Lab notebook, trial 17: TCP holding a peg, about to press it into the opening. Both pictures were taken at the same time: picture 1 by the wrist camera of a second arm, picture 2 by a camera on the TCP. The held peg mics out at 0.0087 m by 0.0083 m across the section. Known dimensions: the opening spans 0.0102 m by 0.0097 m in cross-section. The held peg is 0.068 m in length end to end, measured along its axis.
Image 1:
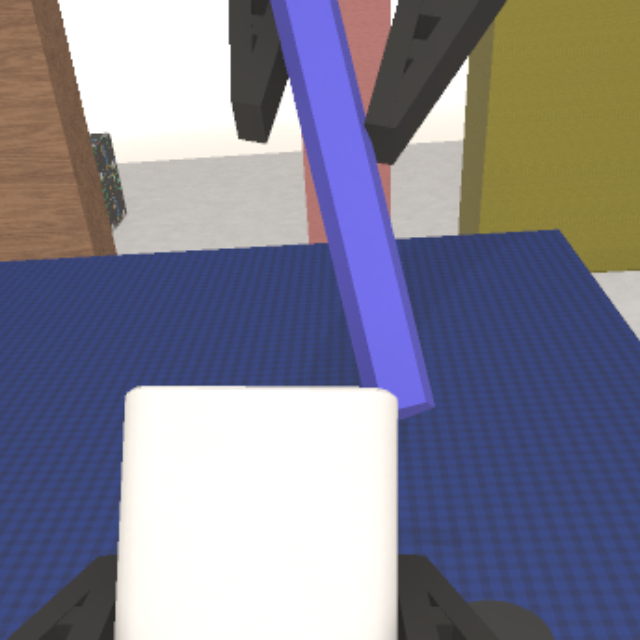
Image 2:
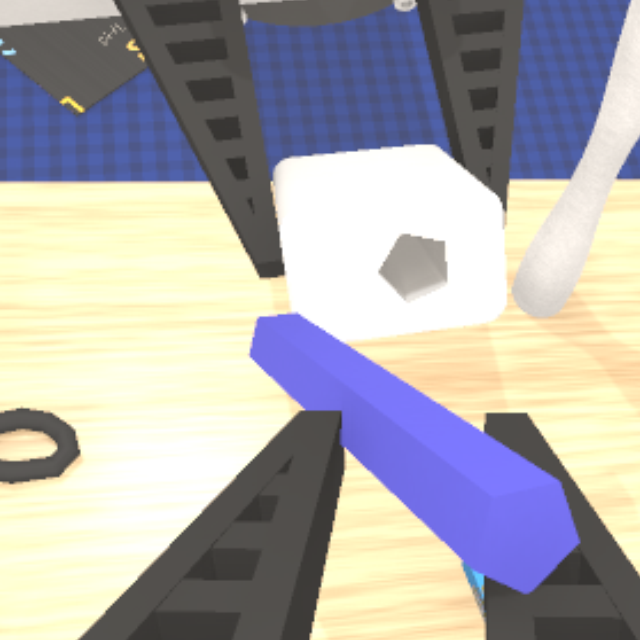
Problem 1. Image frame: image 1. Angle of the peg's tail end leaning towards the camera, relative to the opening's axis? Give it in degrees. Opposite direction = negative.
+6

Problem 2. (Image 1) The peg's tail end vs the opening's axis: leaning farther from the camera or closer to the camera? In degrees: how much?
closer, 6°

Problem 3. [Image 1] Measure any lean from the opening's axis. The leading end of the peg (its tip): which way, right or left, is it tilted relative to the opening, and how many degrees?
Right, 14°

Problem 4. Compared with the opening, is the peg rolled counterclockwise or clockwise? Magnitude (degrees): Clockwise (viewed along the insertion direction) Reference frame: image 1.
counterclockwise, 14°

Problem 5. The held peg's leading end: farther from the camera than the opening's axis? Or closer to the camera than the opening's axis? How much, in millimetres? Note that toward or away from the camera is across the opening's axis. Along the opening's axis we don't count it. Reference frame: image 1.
farther, 7.2 mm

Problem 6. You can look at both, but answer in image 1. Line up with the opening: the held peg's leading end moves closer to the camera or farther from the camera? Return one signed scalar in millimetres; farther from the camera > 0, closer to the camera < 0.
-7.2

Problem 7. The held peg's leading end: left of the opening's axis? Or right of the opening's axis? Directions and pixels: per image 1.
right

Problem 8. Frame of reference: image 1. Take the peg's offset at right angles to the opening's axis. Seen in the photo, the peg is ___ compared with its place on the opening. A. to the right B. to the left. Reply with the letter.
A
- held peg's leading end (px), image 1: [403, 413]
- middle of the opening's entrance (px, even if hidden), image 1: [246, 412]
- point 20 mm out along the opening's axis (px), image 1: [250, 257]
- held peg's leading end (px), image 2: [279, 341]
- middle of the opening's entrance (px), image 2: [416, 267]
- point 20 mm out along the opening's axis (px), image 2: [444, 313]
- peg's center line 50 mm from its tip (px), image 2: [426, 457]
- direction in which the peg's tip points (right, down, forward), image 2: [-0.43, -0.25, 0.87]
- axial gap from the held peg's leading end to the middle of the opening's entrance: 2.5 mm
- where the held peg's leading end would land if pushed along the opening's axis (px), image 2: [279, 335]
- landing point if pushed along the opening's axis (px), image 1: [403, 431]

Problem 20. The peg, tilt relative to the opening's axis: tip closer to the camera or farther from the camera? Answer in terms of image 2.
farther

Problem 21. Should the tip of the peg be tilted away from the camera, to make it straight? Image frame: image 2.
No
